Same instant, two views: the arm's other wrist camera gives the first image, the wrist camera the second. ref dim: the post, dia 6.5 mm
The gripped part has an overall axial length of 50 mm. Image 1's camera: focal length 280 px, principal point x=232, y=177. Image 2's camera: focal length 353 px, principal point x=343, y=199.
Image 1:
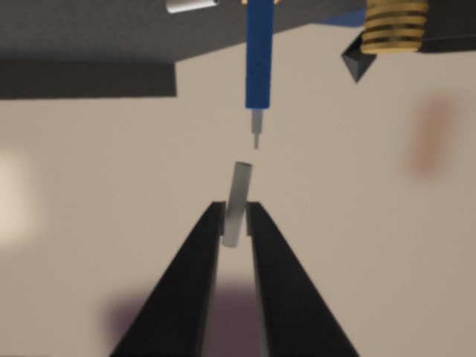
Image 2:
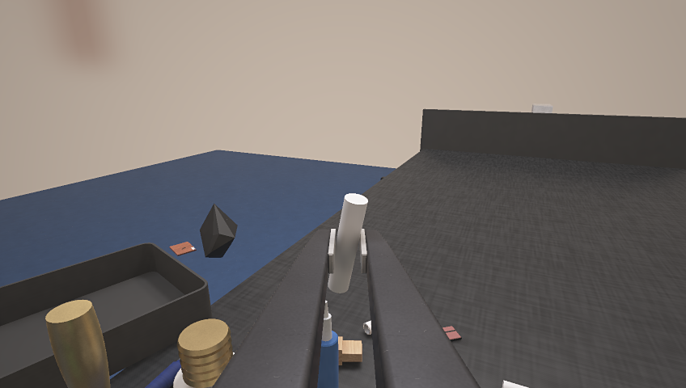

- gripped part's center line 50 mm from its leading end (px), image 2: x=356, y=199

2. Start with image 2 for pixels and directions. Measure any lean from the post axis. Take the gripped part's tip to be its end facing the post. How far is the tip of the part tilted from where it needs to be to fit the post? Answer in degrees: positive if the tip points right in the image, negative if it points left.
-9°

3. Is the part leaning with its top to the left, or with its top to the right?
Top to the right
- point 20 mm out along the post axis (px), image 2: x=324, y=267
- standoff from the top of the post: 8.9 mm
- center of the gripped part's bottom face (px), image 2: x=338, y=286
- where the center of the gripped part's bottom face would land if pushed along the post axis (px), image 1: x=244, y=148
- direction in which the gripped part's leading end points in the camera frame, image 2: [-0.17, 0.88, 0.44]
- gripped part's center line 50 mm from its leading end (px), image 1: x=229, y=243

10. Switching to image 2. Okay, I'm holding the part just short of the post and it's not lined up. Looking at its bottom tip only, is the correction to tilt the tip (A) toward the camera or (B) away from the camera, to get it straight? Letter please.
A

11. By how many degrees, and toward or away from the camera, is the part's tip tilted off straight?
8 degrees, away from the camera.

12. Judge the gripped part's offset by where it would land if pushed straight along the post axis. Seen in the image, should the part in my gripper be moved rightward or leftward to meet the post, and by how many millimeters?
Leftward, 6.6 mm

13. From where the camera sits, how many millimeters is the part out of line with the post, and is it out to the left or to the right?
6.6 mm, to the right
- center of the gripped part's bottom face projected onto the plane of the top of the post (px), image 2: x=338, y=301
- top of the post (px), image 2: x=325, y=301
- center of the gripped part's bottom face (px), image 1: x=244, y=163
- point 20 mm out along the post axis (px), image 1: x=255, y=182
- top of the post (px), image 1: x=256, y=148
